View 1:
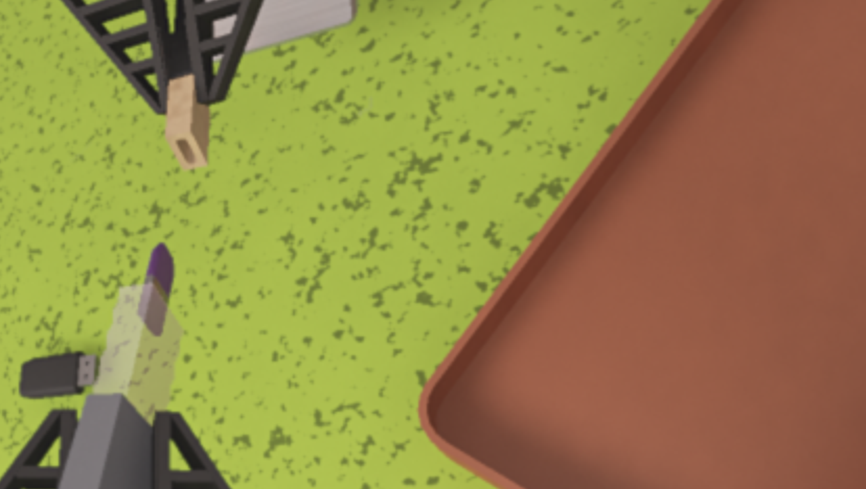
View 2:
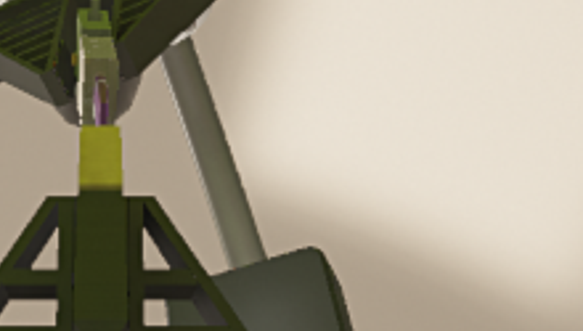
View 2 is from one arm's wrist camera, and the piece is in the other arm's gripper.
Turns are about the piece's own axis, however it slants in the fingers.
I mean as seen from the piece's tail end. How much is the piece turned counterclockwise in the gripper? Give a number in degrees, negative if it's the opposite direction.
27
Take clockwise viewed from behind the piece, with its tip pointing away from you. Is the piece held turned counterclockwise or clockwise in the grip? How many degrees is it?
27 degrees counterclockwise
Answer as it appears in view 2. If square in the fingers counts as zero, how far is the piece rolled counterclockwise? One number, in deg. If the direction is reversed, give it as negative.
-27
